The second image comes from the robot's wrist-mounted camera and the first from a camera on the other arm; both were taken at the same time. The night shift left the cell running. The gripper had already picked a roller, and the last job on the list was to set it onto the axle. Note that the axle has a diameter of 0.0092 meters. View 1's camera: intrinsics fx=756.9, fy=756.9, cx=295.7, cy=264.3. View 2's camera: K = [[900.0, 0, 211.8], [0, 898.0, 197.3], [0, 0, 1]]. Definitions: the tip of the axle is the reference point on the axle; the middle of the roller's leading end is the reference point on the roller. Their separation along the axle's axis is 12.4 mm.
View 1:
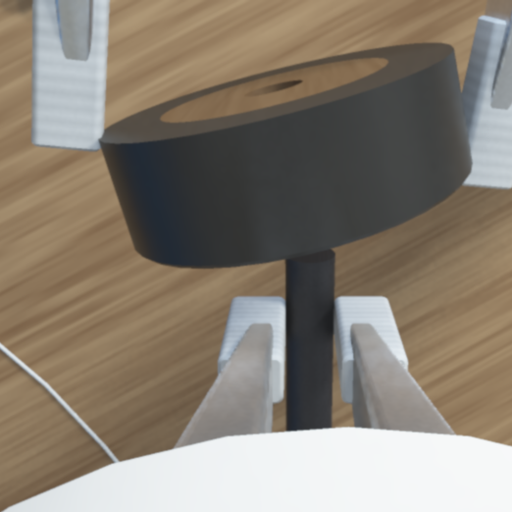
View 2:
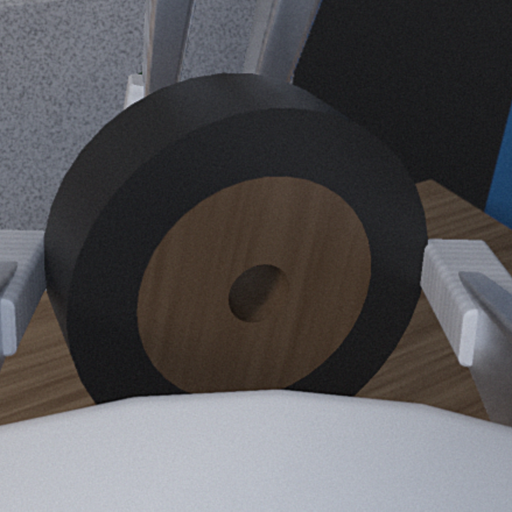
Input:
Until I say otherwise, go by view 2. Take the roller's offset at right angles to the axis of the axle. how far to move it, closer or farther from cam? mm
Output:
farther, 5.6 mm
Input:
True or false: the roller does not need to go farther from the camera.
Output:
False
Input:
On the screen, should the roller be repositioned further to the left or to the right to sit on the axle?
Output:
It should be repositioned further to the left.
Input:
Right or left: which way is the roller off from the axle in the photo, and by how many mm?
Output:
Right, 4.6 mm
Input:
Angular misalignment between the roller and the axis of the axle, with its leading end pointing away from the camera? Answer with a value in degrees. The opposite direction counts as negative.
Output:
-7
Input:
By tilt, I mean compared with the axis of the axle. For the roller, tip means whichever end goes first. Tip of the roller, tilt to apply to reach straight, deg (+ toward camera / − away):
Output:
-7°
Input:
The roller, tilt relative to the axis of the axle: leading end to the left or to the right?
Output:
Left
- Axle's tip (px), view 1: [310, 253]
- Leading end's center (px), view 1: [300, 199]
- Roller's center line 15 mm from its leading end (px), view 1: [279, 112]
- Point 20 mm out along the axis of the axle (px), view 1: [311, 145]
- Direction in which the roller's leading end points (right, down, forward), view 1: [0.23, 0.91, 0.34]
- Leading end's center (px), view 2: [214, 239]
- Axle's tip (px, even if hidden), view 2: [189, 247]
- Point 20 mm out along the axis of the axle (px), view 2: [201, 296]
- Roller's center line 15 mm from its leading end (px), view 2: [249, 281]
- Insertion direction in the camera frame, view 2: [-0.12, -0.34, 0.93]
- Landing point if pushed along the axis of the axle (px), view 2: [206, 212]
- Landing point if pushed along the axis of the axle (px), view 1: [300, 268]
